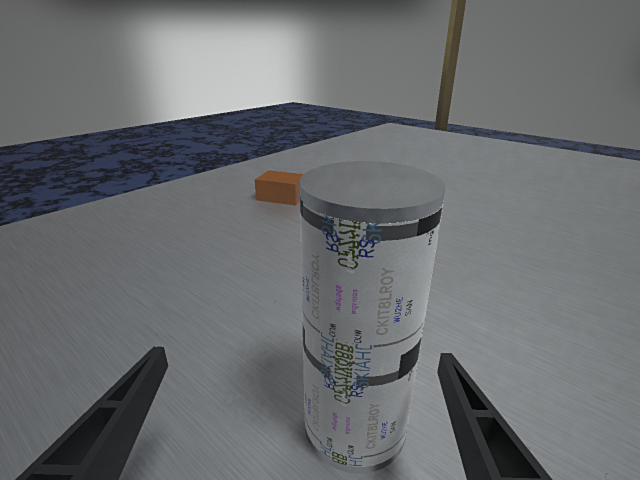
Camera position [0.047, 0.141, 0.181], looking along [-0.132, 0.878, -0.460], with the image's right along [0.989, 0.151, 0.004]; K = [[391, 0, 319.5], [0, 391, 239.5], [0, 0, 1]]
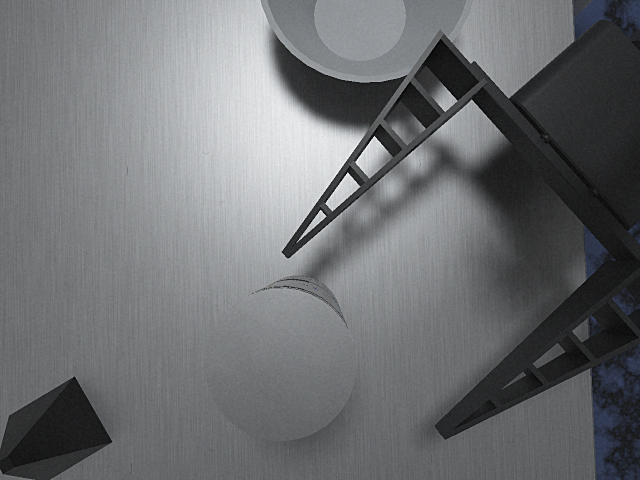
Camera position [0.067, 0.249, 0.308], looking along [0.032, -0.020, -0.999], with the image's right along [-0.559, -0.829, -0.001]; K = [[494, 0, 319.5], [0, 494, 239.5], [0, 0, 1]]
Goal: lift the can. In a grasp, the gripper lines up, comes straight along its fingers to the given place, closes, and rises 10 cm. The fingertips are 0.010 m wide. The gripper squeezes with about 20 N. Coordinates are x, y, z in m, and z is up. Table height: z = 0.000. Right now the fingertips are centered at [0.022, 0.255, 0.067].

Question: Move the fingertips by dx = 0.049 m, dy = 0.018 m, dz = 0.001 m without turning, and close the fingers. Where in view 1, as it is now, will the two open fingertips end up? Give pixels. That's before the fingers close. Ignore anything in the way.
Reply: [294, 338] and [554, 343]

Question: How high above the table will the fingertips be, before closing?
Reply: 0.068 m

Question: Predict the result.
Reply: It slips out as the fingers close.

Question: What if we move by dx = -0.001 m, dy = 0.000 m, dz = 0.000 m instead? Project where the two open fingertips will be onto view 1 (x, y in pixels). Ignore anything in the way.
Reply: [162, 356] and [435, 362]

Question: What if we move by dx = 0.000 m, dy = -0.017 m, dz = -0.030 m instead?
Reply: [158, 443] and [432, 451]

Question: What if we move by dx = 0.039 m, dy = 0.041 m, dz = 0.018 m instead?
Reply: [283, 271] and [522, 275]

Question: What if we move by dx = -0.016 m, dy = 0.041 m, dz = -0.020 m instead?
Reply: [182, 326] and [392, 330]
